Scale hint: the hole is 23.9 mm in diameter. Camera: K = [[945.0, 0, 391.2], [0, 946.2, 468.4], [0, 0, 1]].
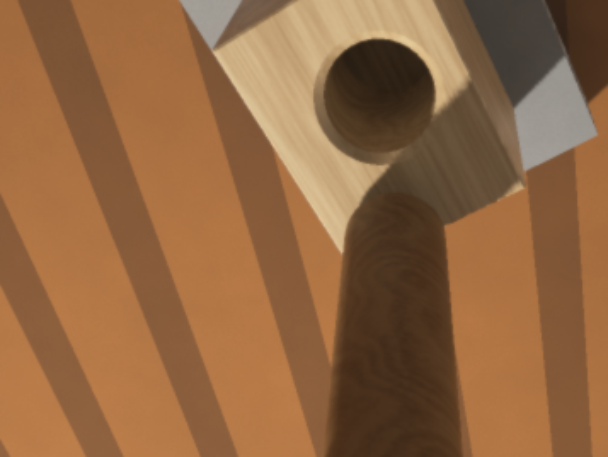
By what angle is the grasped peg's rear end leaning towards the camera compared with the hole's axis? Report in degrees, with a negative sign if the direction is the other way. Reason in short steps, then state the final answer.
Tip at x=395, y=236
50 mm back along its center line: x=393, y=356
If it were straight, that would be at x=384, y=358
The difference has a component of 2.4 px towards the camera
At about 4.42 px/mm, that's 2.4 / 4.42 = 0.5 mm
Its rear end leans asin(0.5 / 50) = 1° that way, so its tip points away from the camera
Final answer: 1
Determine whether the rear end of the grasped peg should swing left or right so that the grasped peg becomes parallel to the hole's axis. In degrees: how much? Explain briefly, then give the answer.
Tip at x=395, y=236
50 mm back along its center line: x=393, y=356
If it were straight, that would be at x=384, y=358
The difference has a component of 8.8 px right
At about 5.26 px/mm, that's 8.8 / 5.26 = 1.7 mm
Its rear end leans asin(1.7 / 50) = 2° that way, so its tip points left
Final answer: Left, 2°
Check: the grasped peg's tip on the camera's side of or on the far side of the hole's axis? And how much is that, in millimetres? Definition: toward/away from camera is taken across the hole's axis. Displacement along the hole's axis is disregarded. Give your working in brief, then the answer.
Tip at x=395, y=236, hole at x=379, y=101
Gap along the axis ≈ 1.6 mm
Pushed straight in, it lands at x=395, y=233
Its miss has a component of 129.4 px away from the camera
Scale that way ≈ 4.36 px/mm
Offset = 129.4 / 4.36 = 29.7 mm
Final answer: Far side, 29.7 mm
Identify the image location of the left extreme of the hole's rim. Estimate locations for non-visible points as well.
x=323, y=93
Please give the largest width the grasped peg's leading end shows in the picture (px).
83 px
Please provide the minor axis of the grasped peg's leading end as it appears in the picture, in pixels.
76 px
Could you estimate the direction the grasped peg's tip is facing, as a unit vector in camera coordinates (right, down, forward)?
[0.01, -0.64, 0.77]
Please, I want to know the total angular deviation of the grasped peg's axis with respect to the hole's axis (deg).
2°
